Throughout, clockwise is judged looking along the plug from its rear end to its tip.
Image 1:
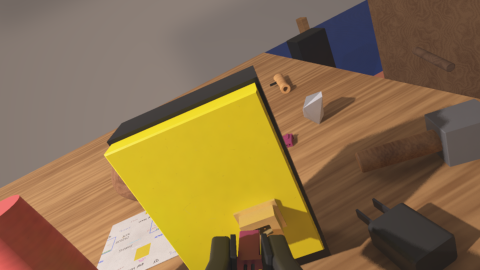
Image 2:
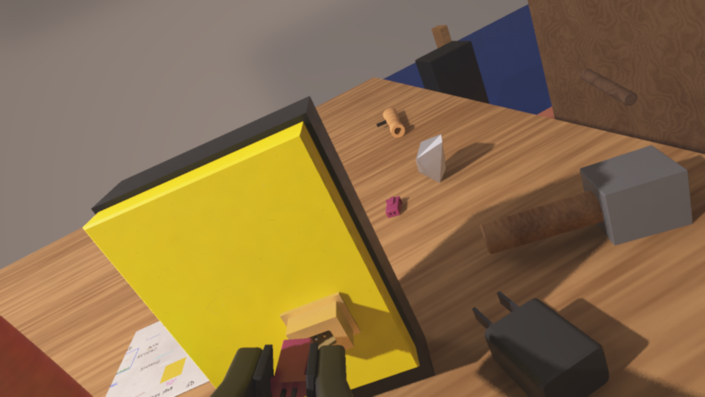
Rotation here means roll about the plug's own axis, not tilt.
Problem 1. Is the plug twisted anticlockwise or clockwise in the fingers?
anticlockwise
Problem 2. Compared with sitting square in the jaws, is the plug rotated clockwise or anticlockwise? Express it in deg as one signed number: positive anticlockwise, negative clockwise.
8
